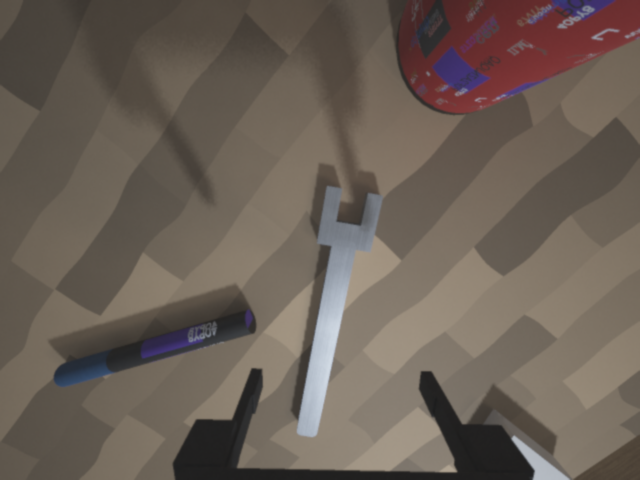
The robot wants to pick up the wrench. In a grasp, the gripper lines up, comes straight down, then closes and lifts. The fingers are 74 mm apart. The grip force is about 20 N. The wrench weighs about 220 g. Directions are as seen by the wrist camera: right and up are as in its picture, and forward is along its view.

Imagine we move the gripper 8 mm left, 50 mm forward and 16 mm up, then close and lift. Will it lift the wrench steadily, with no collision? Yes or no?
Yes

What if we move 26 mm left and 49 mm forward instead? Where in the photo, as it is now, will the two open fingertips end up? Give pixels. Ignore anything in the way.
(240, 336) and (350, 338)

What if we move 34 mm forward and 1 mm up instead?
(275, 345) and (397, 347)

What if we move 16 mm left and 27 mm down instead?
(228, 433) and (385, 436)
